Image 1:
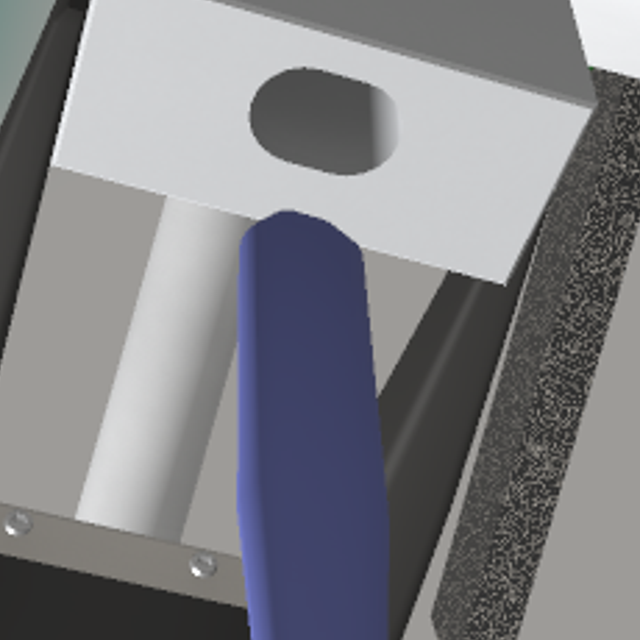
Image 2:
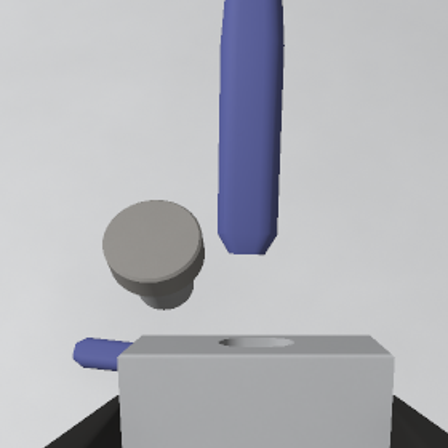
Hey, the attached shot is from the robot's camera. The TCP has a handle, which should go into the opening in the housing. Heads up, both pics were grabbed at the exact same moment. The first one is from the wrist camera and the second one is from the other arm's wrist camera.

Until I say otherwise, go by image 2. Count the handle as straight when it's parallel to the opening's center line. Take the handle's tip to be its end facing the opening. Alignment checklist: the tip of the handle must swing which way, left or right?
right
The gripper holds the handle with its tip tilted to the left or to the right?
The tip is tilted to the left.
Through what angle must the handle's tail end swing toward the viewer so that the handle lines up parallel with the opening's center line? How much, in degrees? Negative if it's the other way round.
1
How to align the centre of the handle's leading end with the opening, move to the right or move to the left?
right
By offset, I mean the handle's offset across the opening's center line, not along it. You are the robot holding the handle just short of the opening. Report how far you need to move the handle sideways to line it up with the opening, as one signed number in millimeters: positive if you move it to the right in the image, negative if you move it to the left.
+2 mm
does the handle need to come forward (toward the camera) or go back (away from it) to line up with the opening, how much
back, 2 mm
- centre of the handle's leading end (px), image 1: (300, 233)
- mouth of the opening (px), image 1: (325, 123)
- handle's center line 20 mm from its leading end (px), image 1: (306, 363)
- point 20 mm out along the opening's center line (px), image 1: (326, 230)
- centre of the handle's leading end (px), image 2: (246, 254)
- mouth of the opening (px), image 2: (256, 342)
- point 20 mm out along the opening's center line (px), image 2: (256, 247)
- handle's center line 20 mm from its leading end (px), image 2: (249, 151)
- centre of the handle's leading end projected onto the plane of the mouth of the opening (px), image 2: (247, 343)
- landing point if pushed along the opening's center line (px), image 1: (301, 133)
